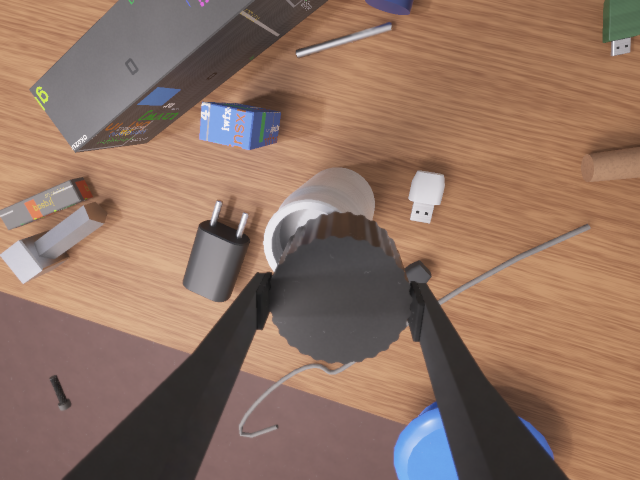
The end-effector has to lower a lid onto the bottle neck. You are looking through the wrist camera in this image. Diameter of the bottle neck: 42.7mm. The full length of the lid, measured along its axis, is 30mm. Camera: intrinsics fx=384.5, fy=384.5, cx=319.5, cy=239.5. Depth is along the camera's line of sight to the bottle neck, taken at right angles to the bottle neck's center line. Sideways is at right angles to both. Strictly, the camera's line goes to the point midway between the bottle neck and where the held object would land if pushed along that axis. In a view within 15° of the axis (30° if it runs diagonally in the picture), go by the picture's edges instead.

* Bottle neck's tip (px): (310, 248)
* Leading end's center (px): (340, 268)
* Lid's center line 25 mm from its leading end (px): (339, 297)
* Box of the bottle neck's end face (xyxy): [265, 202, 357, 291]
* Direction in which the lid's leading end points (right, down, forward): [0.07, -0.33, 0.94]
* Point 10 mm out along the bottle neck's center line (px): (304, 256)
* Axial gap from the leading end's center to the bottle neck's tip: 6.7 mm
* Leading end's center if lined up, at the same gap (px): (306, 253)
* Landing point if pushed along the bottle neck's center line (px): (342, 262)
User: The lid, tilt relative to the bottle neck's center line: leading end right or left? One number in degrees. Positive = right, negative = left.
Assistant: -6
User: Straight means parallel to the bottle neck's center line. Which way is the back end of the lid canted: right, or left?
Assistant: It's canted right.
